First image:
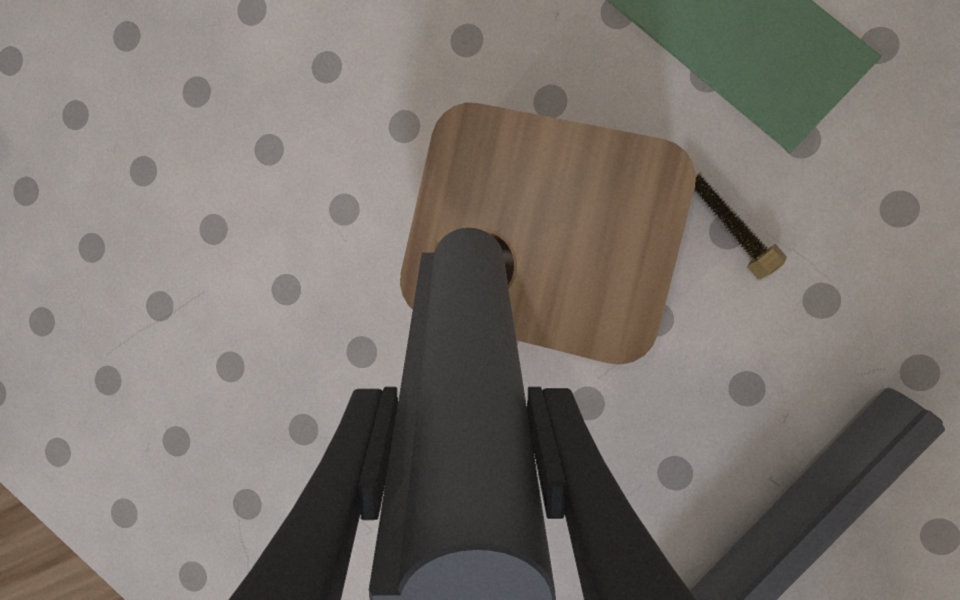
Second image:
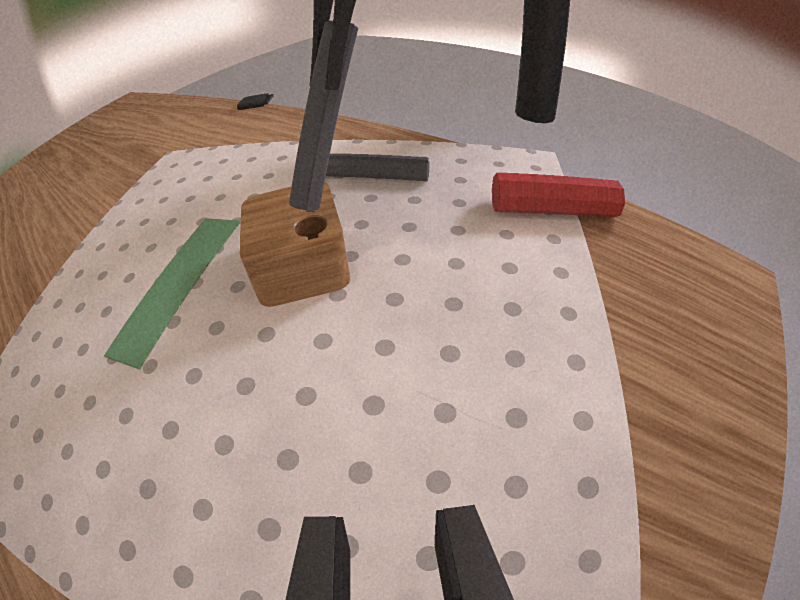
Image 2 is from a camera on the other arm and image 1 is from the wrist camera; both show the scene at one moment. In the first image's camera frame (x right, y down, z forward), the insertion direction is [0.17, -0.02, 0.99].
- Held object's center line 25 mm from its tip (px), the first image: (469, 302)
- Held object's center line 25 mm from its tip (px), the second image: (311, 163)
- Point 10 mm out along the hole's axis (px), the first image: (472, 264)
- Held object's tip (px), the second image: (304, 205)

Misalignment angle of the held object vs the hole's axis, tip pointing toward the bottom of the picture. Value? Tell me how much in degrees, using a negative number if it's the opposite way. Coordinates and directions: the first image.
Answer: -23.8

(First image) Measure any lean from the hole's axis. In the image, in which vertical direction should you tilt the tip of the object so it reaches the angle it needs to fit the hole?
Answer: Down
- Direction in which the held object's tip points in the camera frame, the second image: [-0.23, 0.87, 0.44]
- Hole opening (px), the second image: (310, 225)

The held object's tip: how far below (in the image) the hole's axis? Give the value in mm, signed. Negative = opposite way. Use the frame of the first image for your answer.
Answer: -1.0

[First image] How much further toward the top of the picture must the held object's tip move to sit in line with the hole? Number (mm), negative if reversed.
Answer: -1.0
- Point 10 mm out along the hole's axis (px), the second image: (307, 211)

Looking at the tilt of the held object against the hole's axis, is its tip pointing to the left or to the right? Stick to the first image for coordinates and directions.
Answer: Left

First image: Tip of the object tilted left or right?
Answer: Left
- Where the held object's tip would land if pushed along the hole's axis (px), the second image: (308, 226)
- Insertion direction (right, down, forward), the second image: [0.04, 0.67, 0.74]
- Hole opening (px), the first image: (479, 265)
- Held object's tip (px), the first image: (468, 260)
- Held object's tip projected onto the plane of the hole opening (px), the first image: (478, 262)

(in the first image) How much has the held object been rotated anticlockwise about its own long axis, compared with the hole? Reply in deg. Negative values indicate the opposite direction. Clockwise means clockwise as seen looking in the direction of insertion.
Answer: 10.9
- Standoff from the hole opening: 14.8 mm

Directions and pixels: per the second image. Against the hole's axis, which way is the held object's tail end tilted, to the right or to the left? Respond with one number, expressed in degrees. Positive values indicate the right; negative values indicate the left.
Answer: 20.9

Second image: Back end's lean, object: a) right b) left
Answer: a
